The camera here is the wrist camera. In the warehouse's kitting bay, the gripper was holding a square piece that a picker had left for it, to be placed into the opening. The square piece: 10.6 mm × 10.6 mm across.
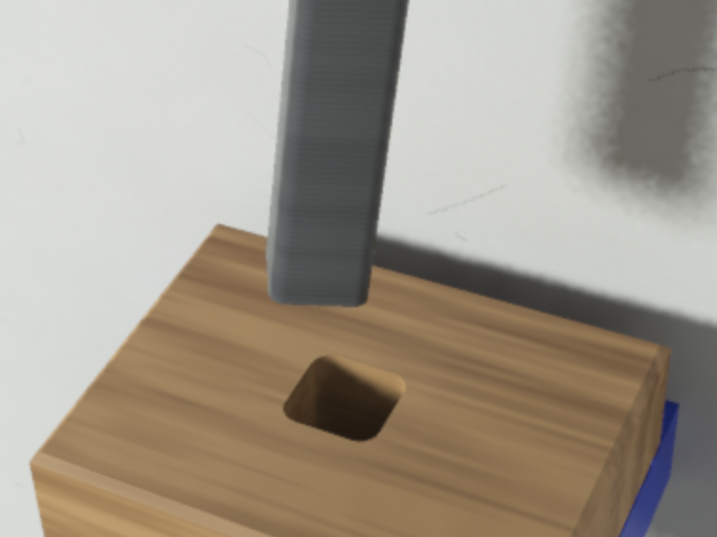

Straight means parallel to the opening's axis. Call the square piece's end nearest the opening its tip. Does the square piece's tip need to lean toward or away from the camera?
It needs to lean away from the camera.
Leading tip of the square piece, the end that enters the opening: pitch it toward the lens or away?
Away
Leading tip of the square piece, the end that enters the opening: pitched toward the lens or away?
Toward the lens
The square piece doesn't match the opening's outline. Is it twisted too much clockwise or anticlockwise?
anticlockwise
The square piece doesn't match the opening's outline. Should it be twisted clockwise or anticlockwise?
clockwise
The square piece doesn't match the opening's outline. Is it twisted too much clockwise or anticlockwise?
anticlockwise
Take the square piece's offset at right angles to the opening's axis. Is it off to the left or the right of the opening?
left
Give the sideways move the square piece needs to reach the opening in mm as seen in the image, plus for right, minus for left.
+2.5 mm
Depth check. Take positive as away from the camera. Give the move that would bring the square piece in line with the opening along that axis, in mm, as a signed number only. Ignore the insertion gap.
+4.6
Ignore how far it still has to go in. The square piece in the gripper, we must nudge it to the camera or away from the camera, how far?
Away from the camera, 4.6 mm.
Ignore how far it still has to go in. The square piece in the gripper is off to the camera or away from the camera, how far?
To the camera, 4.6 mm.
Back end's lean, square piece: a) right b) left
a
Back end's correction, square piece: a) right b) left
b
